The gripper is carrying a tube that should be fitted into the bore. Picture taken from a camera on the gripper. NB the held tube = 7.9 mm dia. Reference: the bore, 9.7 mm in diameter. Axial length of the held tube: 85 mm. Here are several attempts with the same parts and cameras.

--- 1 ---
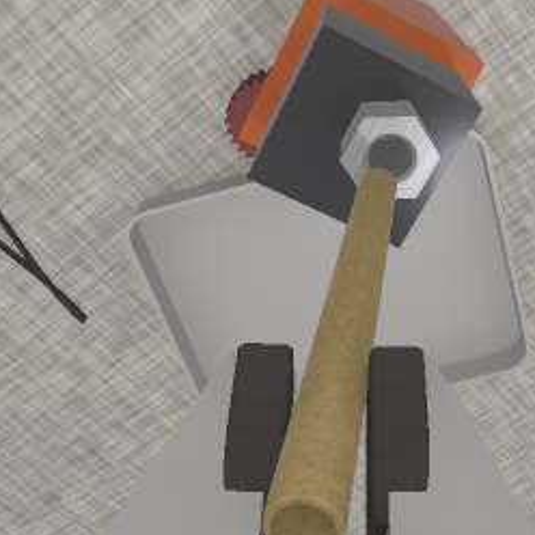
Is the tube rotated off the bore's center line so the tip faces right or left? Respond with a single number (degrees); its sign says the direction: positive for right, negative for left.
7

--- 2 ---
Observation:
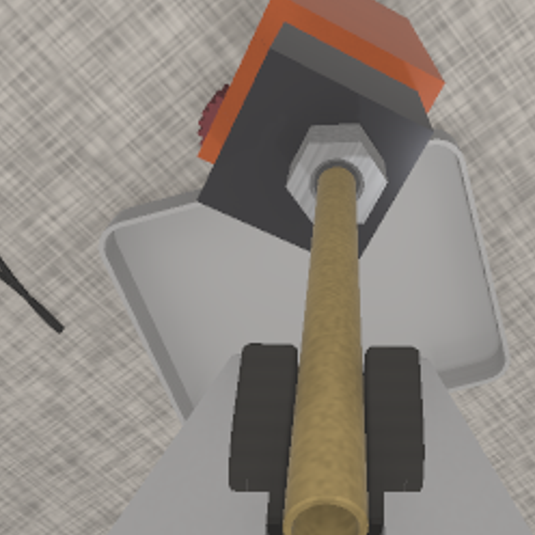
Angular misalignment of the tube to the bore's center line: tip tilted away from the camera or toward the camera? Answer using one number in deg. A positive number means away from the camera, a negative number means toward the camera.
0
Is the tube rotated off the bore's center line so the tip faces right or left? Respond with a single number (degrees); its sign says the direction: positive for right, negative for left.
0

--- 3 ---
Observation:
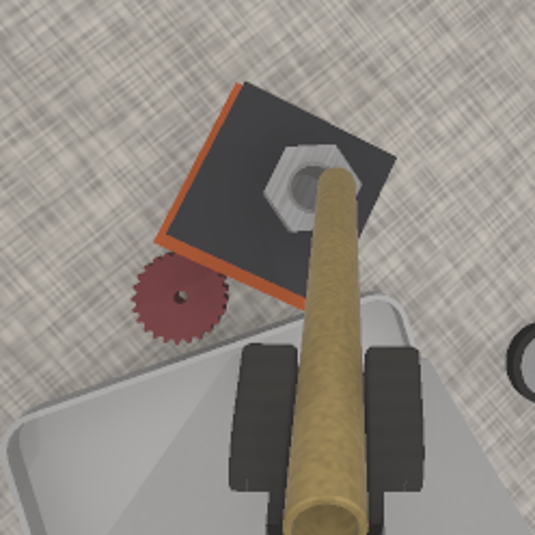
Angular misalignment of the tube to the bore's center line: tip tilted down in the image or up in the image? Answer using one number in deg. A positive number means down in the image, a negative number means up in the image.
-26
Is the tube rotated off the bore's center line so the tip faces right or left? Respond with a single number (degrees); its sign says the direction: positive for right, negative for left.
7

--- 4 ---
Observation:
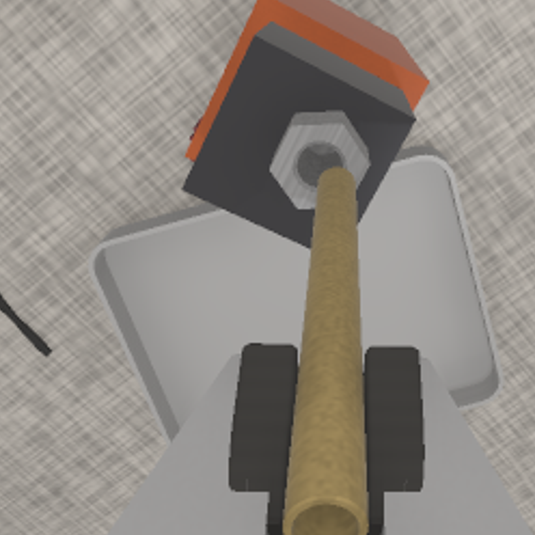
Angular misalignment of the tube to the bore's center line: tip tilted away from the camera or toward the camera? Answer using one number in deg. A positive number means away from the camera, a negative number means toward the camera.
-4
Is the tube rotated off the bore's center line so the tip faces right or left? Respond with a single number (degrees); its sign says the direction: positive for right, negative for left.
0

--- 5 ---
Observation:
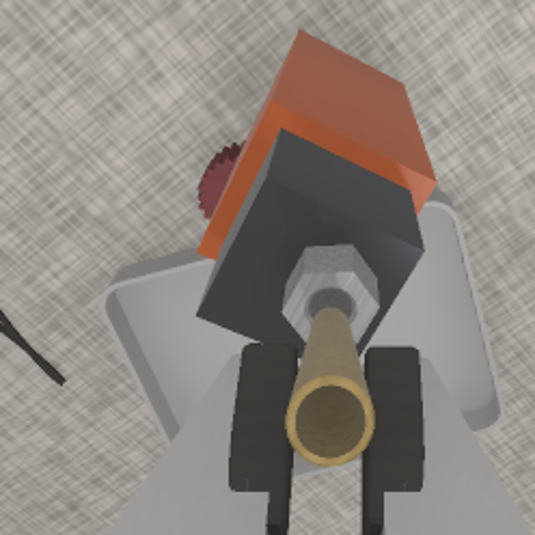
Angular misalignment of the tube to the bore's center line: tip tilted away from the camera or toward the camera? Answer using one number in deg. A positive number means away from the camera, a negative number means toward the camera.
28
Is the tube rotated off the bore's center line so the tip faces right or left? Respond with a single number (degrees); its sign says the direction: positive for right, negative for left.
0

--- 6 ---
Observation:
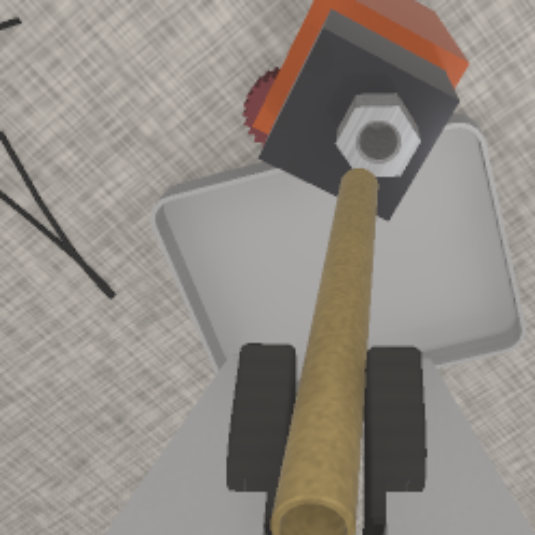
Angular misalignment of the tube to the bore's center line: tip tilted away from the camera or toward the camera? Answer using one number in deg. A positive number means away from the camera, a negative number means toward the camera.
0
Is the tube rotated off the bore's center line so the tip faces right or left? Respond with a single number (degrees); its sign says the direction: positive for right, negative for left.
2

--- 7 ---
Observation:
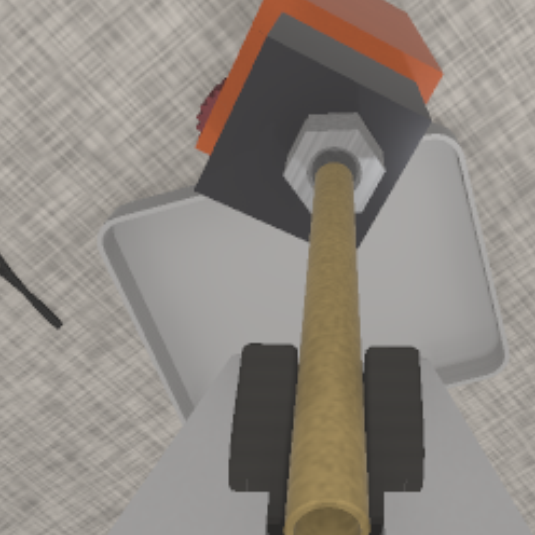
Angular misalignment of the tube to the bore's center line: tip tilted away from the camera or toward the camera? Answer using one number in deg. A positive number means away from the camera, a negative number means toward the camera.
-1
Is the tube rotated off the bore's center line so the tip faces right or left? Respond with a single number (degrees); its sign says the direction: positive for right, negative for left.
-1

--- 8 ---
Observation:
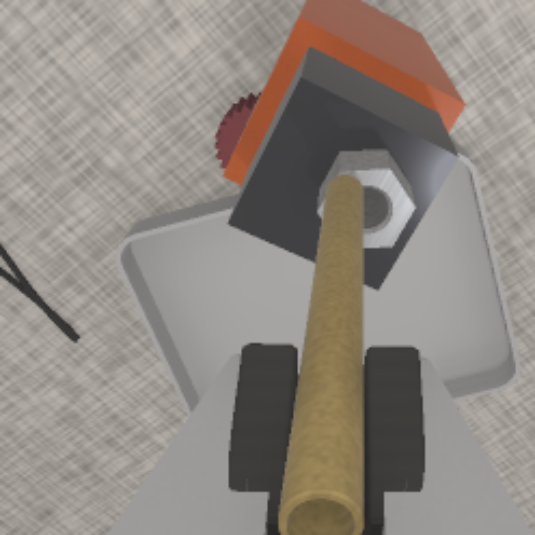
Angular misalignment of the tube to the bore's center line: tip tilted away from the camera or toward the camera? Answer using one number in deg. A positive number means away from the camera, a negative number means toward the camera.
2
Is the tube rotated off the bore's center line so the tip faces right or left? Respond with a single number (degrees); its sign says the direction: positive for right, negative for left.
1
